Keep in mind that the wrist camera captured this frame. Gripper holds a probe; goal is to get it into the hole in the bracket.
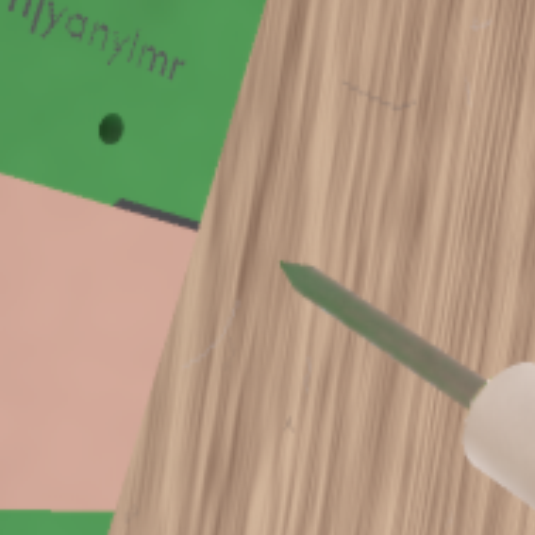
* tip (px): [281, 262]
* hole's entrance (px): [111, 128]
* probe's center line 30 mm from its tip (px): [461, 384]
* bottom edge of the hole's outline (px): [107, 144]
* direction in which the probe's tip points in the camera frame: [-0.69, -0.35, 0.64]
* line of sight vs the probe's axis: 40.3°
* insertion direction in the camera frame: [-0.88, -0.19, 0.44]
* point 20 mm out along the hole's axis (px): [245, 158]
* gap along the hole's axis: 28.8 mm
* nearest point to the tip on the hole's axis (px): [310, 172]
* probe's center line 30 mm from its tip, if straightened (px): [527, 326]
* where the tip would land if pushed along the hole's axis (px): [82, 211]

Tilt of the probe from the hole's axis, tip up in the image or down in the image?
up

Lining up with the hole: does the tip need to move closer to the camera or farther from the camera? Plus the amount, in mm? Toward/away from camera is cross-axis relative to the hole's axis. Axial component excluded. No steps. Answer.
farther, 1.0 mm

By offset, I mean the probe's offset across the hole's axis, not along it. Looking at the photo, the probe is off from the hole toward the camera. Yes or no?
Yes

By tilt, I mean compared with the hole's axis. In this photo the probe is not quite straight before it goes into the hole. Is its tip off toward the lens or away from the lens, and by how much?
Away from the lens, 13.7°

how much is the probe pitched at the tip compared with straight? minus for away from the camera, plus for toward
-13.7°

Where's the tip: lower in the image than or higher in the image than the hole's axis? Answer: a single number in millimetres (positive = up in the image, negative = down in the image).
-9.9
